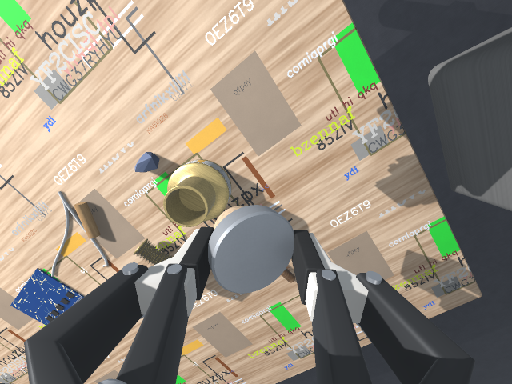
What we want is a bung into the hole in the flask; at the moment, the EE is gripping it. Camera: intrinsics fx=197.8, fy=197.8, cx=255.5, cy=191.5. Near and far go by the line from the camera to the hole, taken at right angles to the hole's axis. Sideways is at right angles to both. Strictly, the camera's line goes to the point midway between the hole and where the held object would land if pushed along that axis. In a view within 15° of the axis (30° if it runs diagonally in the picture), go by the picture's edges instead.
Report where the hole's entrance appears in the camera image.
(185, 207)
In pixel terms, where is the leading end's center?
(237, 228)
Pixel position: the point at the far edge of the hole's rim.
(177, 222)
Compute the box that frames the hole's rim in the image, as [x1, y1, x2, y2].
[165, 188, 205, 225]
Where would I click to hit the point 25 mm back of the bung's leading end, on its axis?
(255, 252)
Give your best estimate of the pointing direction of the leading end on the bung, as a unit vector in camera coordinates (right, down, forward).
[-0.42, -0.28, 0.86]
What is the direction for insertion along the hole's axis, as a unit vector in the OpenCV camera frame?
[0.02, -0.32, 0.95]
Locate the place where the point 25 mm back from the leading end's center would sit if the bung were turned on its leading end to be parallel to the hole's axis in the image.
(230, 256)
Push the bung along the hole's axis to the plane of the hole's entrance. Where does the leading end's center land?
(242, 203)
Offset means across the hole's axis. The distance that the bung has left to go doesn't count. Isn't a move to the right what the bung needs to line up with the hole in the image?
No
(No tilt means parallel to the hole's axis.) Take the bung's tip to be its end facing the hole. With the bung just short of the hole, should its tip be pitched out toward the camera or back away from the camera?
Out toward the camera
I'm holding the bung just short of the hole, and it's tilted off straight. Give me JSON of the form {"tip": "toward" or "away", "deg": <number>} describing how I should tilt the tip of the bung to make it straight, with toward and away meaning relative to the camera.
{"tip": "toward", "deg": 15}
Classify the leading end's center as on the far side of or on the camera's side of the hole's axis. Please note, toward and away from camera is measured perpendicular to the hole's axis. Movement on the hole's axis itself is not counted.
camera's side
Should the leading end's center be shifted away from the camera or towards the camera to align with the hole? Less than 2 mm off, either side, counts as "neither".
away
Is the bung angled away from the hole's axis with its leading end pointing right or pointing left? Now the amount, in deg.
left, 22°
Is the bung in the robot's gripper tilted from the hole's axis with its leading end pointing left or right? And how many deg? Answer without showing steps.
left, 22°
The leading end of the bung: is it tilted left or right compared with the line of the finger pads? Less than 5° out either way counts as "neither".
left
